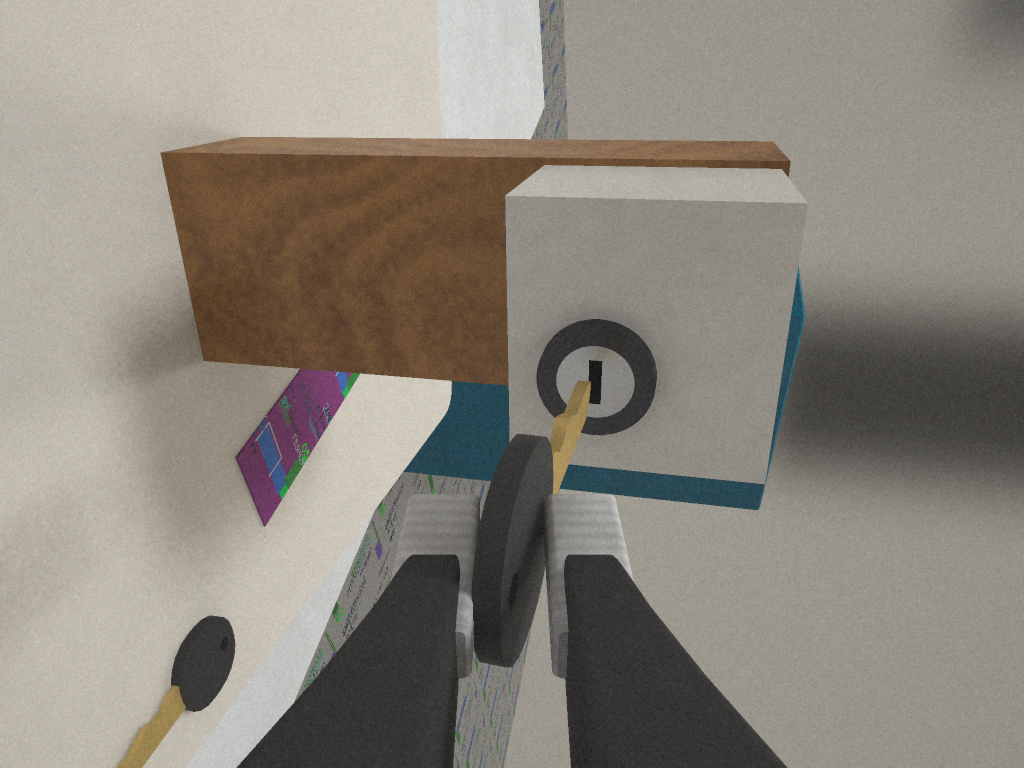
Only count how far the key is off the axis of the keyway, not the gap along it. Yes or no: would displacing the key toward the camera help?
No

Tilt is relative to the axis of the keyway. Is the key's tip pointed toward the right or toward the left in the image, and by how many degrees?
Toward the right, 2°

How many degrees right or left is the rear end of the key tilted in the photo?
2° left.

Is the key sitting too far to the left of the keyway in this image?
Yes

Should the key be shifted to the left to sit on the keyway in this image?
No

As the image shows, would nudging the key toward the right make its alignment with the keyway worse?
No
